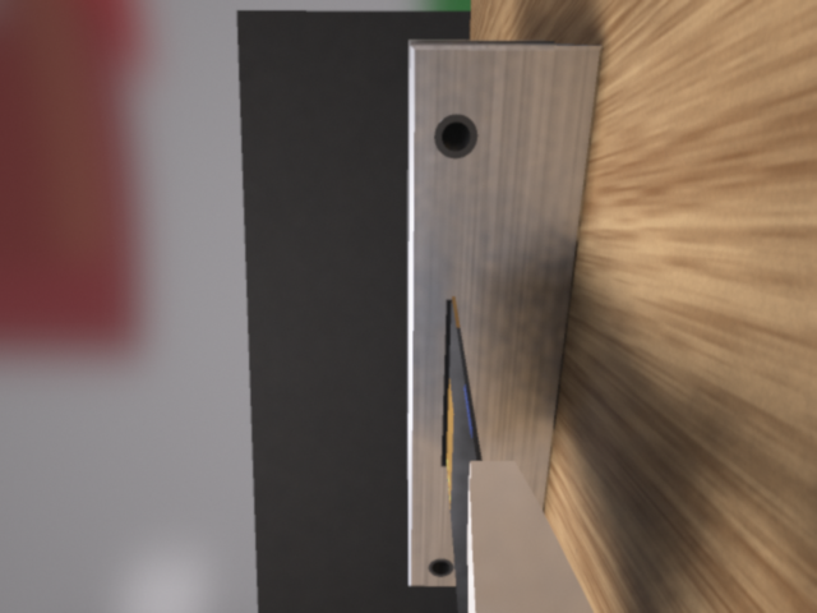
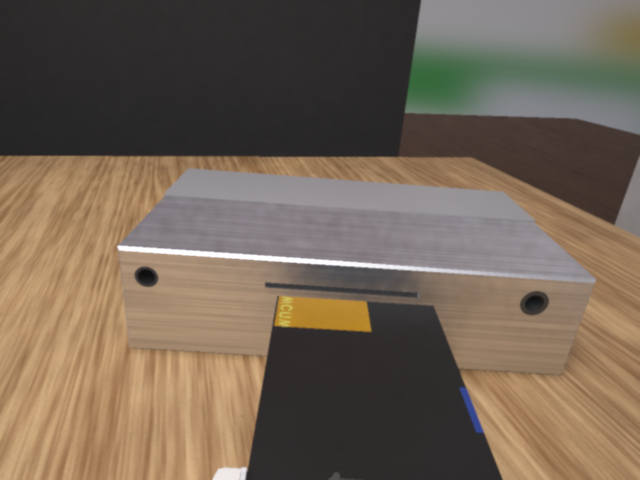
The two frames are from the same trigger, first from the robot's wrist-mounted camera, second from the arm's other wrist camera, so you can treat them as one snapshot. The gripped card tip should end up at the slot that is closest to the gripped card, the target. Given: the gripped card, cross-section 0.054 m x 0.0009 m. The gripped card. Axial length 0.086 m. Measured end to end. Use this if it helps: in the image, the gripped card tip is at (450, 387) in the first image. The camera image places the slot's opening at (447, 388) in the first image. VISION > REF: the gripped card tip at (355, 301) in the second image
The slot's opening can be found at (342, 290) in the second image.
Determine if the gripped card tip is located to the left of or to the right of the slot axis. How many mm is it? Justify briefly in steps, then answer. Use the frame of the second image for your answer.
Leading end at (355, 301), slot at (342, 290)
Gap along the axis ≈ 6.3 mm
Pushed straight in, it lands at (354, 292)
Its miss has a component of 11.8 px to the right
Scale that way ≈ 2.8 px/mm
Offset = 11.8 / 2.8 = 4.2 mm
Answer: Right, 4.2 mm
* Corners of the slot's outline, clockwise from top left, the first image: (446, 300), (454, 300), (448, 466), (441, 466)
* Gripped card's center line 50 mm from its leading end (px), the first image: (465, 525)
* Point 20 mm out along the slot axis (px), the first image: (451, 431)
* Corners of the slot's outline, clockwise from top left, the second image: (265, 282), (418, 292), (418, 297), (265, 287)
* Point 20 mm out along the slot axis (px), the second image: (344, 322)
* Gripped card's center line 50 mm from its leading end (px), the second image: (368, 409)
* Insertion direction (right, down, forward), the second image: [0.01, -0.41, 0.91]
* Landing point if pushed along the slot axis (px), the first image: (449, 375)
